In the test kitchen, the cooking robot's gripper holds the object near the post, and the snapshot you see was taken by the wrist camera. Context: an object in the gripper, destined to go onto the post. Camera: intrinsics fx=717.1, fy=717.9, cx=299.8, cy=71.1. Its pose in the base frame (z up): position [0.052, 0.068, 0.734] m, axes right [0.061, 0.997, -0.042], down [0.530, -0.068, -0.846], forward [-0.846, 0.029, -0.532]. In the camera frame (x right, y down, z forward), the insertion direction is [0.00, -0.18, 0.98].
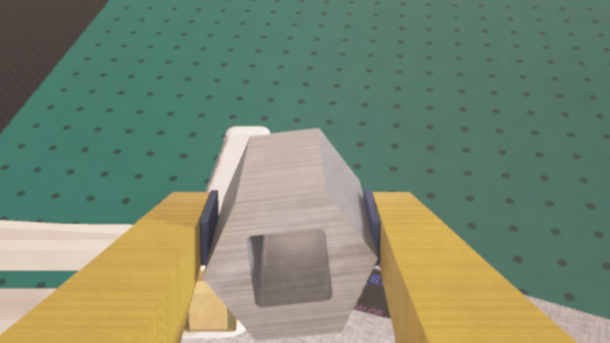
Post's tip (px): (208,311)
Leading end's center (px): (291,188)
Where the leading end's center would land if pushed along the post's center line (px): (291,181)
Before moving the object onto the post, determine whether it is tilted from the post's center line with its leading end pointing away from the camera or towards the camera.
Towards
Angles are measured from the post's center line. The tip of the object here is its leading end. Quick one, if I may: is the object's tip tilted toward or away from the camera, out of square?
Toward
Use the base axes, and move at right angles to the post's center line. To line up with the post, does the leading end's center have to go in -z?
Yes
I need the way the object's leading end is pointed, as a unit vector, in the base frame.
[-0.94, 0.04, -0.34]
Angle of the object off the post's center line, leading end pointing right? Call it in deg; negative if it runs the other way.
-0.4
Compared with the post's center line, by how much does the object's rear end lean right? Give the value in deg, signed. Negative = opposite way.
0.4
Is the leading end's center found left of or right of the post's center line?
Right
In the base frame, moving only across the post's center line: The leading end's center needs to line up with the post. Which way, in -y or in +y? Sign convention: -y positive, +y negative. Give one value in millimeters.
21.1
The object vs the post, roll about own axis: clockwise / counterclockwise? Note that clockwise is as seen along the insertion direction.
Counterclockwise
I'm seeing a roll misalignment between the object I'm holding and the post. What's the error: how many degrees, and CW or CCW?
6.9° CCW
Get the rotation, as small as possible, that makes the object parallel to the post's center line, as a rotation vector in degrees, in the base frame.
[0, -2, 0]
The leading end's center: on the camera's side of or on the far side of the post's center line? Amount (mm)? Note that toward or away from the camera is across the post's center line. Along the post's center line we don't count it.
Camera's side, 33.8 mm
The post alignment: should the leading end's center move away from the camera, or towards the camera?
Away
